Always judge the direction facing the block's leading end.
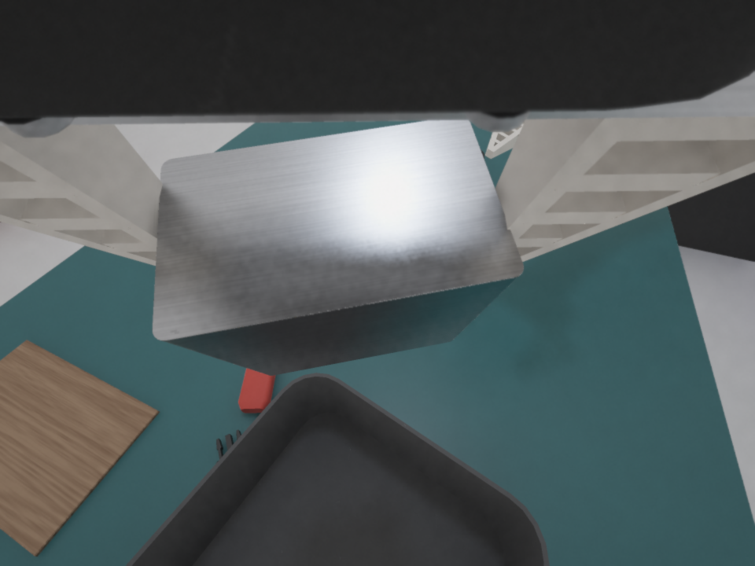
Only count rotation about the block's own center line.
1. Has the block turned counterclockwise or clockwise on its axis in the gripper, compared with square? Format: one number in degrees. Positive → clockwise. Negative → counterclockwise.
10
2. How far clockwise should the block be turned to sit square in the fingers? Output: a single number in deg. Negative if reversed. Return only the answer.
-10
